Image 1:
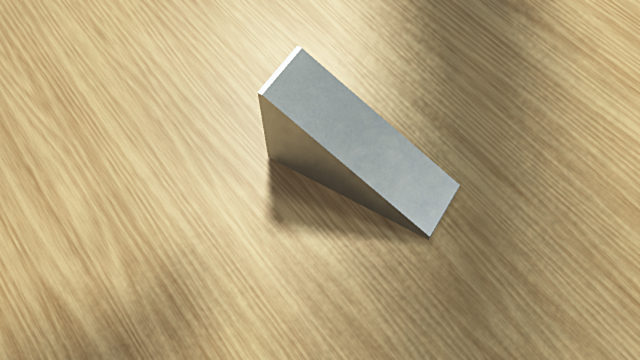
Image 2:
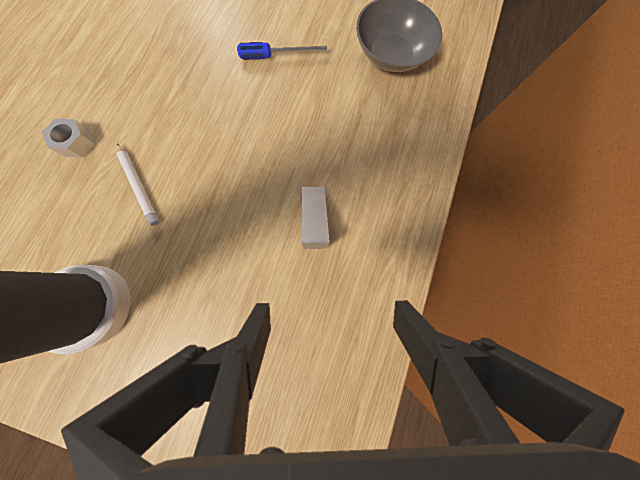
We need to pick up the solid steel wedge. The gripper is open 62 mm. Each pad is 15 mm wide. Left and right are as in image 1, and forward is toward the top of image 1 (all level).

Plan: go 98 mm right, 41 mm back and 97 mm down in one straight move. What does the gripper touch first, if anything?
Nothing
